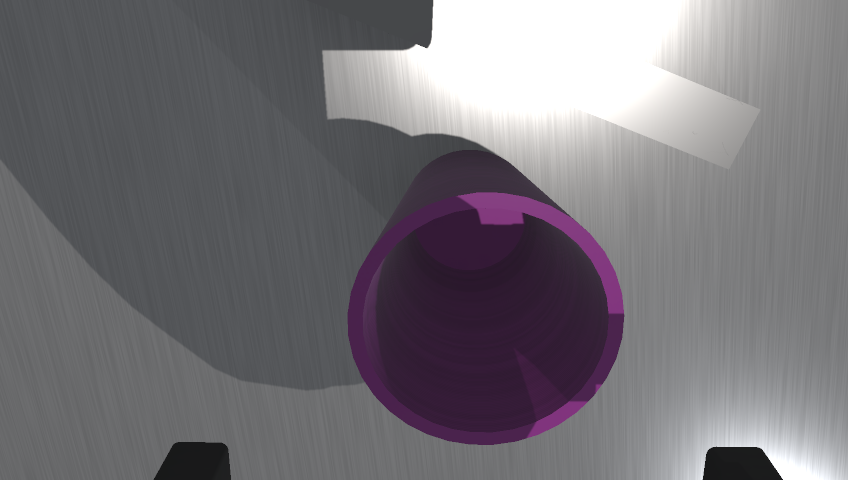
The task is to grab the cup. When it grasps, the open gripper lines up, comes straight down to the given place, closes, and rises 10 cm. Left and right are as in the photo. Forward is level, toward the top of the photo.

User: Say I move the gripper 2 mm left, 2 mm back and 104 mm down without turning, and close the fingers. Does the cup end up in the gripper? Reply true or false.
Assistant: false

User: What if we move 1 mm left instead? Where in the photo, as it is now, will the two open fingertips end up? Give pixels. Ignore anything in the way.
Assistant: [227, 469] and [698, 473]

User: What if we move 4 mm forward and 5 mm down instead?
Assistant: [236, 428] and [695, 432]
